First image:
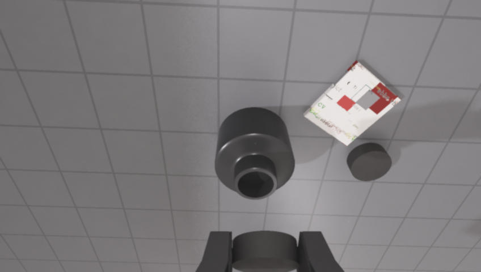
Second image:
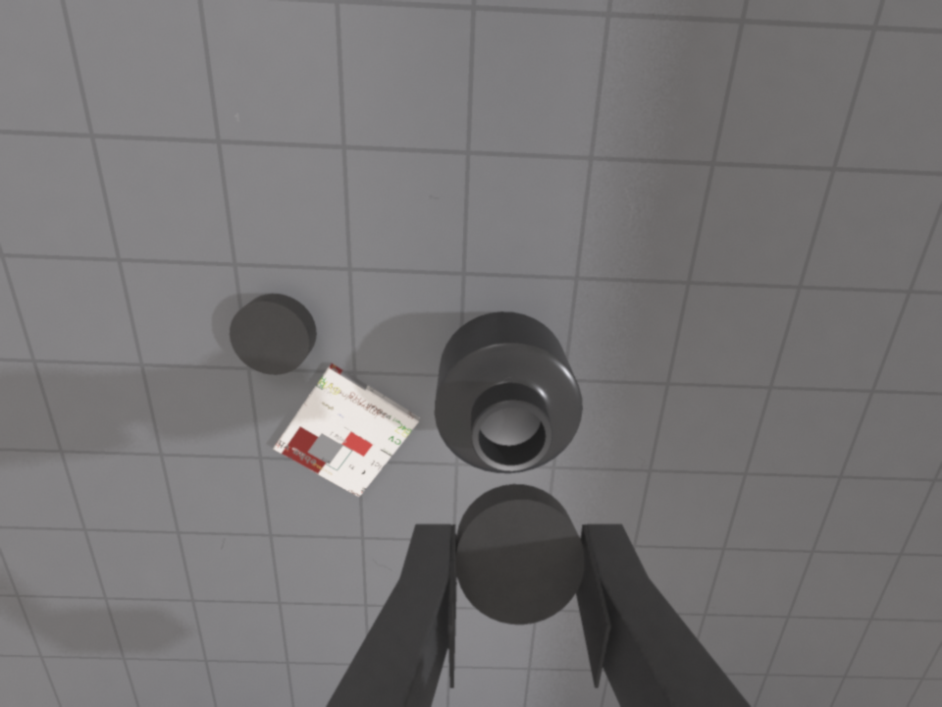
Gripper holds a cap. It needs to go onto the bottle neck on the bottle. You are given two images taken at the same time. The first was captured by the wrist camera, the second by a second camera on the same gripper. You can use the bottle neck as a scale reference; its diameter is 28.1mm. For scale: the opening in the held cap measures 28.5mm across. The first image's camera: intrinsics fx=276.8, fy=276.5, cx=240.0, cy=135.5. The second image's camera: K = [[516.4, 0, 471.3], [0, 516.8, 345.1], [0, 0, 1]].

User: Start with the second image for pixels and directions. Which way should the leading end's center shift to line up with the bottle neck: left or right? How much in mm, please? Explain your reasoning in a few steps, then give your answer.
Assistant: Leading end at (515, 541), bottle neck at (512, 437)
Gap along the axis ≈ 43.8 mm
Pushed straight on, it lands at (504, 448)
Its miss has a component of 8.5 px left
Scale that way ≈ 2.93 px/mm
Offset = 8.5 / 2.93 = 2.9 mm
So: 2.9 mm right
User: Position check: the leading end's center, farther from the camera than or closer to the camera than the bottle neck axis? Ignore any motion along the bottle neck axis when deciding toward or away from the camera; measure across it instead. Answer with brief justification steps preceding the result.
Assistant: The second image: leading end at (515, 541), bottle neck at (512, 437)
The first image: leading end at (264, 241), bottle neck at (255, 185)
Let g be the gap along the axis, d the offset away from the second image's camera, and s the offset to the right in the second image
s ≈ -2.9 mm
In the second image it looks 26.9 mm out along the axis: 0.54 g + 0.84 d + 0.01 s = 26.9
In the first image it looks 27.6 mm out along the axis: 0.7 g - 0.71 d + 0.04 s = 27.6
Solving: g = 43.6 mm, d = 4.0 mm
So: farther
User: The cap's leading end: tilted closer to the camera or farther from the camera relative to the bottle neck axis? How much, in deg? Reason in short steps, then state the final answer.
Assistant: If it were straight, the cap would be seen about 43° from end-on
It's seen about 26° from end-on
Its rear end leans 43 - 26 = 17° closer to the camera, so its leading end points farther from the camera
So: 17° farther
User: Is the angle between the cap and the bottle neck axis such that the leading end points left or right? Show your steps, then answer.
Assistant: Leading end at (515, 541)
10 mm back along its center line: (519, 559)
If it were straight, that would be at (518, 571)
The difference has a component of 2.2 px right
At about 4.07 px/mm, that's 2.2 / 4.07 = 0.5 mm
Its rear end leans asin(0.5 / 10) = 3° that way, so its leading end points left
So: left
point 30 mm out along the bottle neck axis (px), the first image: (258, 224)
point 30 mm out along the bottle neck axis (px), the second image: (520, 494)
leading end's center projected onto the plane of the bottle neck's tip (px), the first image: (259, 179)
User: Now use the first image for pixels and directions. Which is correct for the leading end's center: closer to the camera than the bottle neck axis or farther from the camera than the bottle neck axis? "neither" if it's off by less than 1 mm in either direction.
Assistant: closer
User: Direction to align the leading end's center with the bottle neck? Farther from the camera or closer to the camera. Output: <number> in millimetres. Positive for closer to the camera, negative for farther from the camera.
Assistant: -4.2
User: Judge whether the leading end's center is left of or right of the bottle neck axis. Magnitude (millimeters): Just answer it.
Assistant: 2.7 mm right
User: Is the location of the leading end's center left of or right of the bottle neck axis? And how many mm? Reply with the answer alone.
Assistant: 2.7 mm right
